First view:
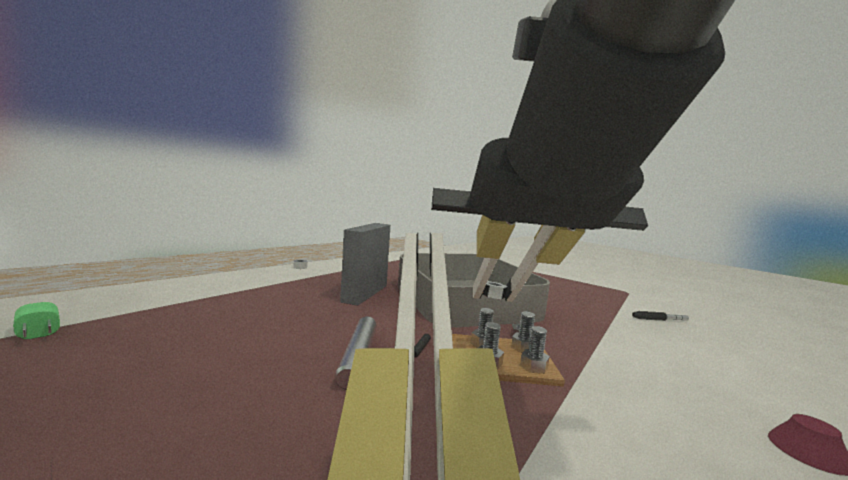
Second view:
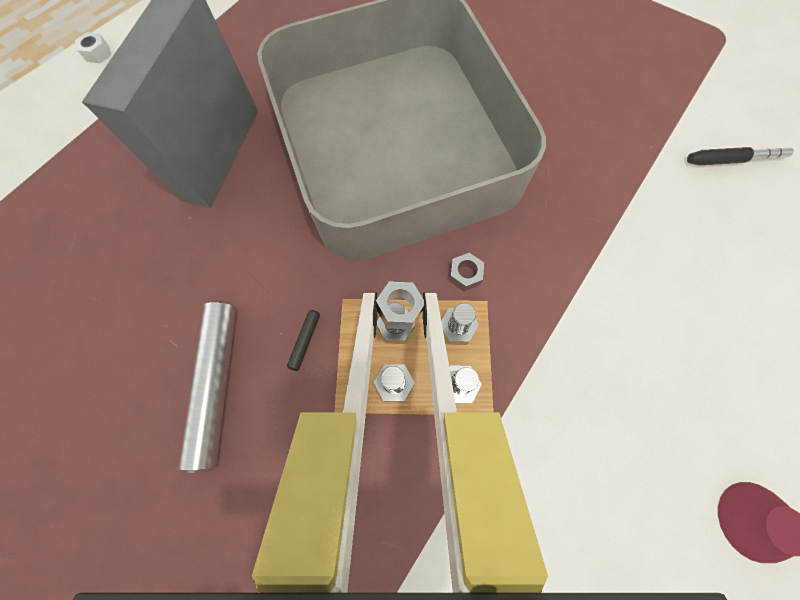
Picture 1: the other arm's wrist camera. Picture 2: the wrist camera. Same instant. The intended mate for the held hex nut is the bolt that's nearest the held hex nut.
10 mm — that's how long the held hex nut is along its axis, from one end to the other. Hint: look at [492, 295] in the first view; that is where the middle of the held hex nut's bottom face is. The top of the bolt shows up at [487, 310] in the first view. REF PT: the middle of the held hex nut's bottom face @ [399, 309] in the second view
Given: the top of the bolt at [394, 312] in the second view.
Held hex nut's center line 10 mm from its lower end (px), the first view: [494, 284]
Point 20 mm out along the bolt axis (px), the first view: [489, 288]
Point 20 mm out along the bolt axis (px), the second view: [393, 300]
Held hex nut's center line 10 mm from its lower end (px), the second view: [400, 301]
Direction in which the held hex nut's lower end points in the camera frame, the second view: [-0.08, 0.38, 0.92]
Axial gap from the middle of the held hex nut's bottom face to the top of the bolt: 14.2 mm
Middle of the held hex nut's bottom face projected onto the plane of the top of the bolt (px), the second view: [399, 317]
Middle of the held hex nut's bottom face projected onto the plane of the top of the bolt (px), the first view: [490, 311]

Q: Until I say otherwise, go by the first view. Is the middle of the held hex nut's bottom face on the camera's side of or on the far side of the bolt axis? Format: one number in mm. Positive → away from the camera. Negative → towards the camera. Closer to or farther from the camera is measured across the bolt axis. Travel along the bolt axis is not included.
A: -2.2

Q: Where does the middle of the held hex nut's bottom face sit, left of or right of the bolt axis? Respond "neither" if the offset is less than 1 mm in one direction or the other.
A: Right

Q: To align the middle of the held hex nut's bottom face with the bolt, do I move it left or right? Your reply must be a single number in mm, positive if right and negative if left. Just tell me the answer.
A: -3.1

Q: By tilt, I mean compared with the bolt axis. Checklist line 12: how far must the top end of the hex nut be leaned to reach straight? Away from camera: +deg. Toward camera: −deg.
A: -5°

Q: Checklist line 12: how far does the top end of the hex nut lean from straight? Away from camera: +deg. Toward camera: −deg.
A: 5°
